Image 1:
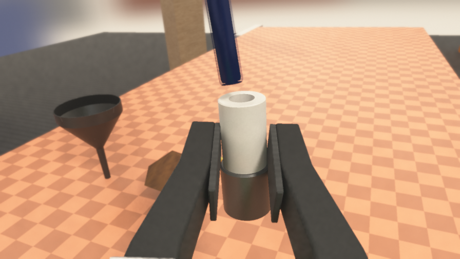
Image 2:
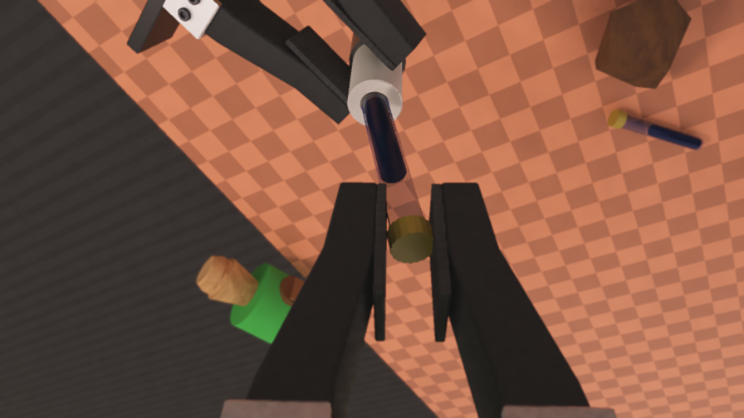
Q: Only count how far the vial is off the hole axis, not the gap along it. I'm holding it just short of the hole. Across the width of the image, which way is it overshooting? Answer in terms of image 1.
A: To the left.
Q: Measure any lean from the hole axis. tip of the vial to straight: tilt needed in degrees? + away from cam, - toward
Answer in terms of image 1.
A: +8°
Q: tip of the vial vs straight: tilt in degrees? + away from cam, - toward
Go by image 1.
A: -8°
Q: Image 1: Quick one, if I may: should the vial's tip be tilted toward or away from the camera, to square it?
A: Away
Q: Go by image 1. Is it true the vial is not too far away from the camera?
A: Yes
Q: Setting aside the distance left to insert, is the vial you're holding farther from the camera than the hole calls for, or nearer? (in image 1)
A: Nearer
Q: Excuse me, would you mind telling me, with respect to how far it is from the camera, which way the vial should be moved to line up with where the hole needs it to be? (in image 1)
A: Farther from the camera
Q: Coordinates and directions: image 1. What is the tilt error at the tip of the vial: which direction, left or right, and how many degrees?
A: Right, 6°
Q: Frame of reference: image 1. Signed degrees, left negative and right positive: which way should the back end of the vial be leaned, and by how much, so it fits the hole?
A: +6°
